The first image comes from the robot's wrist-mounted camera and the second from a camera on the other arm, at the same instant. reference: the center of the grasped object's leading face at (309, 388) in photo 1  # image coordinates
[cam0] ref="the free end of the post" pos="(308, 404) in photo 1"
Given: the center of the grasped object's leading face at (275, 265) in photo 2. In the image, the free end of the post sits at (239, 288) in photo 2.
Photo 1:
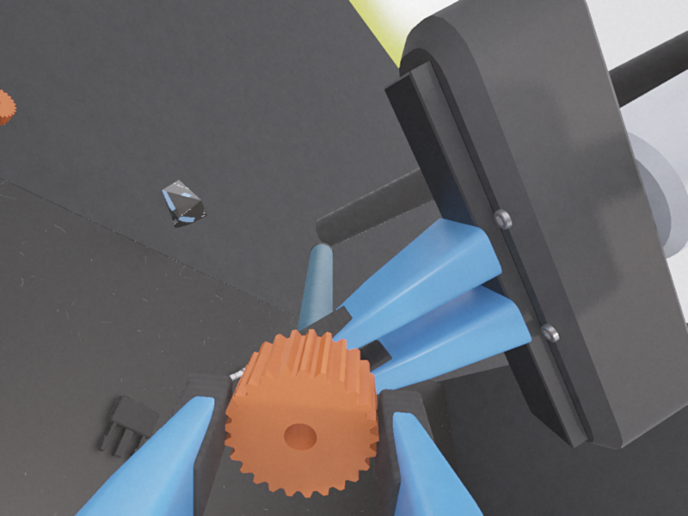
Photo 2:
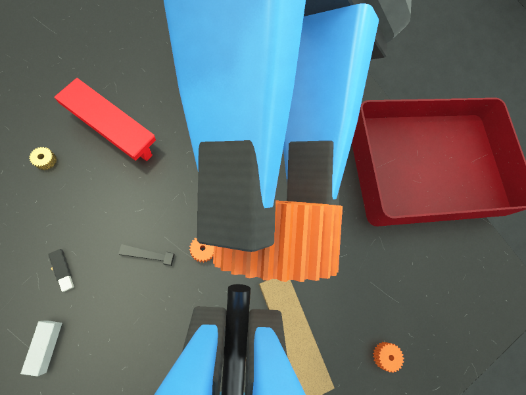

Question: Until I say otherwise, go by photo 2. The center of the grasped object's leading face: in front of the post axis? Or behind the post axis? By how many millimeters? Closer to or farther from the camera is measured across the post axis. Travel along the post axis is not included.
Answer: 4.6 mm in front

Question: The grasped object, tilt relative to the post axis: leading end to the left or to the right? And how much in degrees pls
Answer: 0.5° right

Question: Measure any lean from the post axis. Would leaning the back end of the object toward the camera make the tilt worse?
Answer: No

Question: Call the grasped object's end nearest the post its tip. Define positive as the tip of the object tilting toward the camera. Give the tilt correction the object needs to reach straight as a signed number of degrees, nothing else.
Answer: -4.2
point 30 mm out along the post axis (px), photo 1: (300, 506)
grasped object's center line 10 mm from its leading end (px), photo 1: (303, 419)
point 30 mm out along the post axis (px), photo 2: (247, 169)
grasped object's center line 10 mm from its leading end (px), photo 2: (277, 223)
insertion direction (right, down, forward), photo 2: [-0.07, 0.99, 0.09]
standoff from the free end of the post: 7.9 mm
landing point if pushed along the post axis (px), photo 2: (272, 297)
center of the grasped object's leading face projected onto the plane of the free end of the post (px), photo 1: (311, 369)
